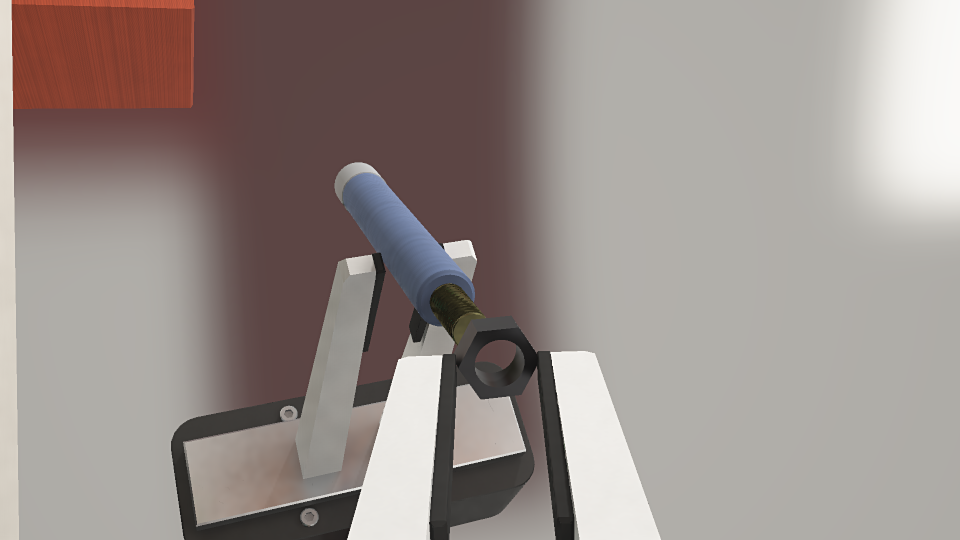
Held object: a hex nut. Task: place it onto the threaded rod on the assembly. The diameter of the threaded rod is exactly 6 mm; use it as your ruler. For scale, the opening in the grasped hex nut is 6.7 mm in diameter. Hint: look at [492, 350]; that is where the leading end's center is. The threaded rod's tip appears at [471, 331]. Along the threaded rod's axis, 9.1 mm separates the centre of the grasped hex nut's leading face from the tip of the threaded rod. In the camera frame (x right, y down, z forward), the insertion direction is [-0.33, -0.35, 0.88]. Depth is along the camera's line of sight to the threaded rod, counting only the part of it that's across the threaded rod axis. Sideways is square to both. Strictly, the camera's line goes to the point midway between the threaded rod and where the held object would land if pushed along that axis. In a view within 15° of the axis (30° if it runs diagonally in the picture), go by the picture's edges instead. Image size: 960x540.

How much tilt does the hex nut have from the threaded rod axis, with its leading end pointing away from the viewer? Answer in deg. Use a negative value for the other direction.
10

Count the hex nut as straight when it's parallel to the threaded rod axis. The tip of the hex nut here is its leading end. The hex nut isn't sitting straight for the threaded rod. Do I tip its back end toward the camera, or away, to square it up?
Away

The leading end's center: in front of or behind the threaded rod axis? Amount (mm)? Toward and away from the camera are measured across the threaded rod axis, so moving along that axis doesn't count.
1.1 mm in front

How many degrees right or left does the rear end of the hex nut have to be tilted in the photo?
4° right.

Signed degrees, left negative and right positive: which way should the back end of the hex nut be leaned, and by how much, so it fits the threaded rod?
+4°

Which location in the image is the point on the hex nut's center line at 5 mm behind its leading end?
[499, 363]

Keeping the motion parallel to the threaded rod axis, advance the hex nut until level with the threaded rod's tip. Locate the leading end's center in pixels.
[471, 323]

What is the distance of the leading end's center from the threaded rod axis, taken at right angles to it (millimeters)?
1.3
